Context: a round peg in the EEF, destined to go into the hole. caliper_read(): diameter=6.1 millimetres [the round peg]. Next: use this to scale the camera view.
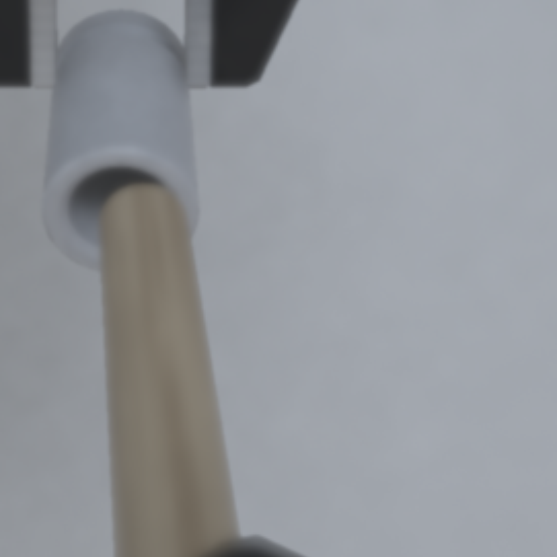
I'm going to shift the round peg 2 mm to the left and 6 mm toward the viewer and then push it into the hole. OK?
No. That move goes the wrong way. Swing the round peg's tail end 2° to the left and 6° away from the viewer, pivoting on its tip. Move the round peg 2 mm to the left and 6 mm away from the viewer. Then slide it straight in.
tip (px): [143, 222]
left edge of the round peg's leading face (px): [99, 224]
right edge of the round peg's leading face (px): [187, 221]
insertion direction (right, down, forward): [0.00, -0.49, 0.87]
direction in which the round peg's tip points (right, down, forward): [-0.04, -0.39, 0.92]
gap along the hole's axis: 9 mm
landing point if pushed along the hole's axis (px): [141, 151]
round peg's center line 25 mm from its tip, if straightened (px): [149, 509]
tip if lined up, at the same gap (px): [120, 289]
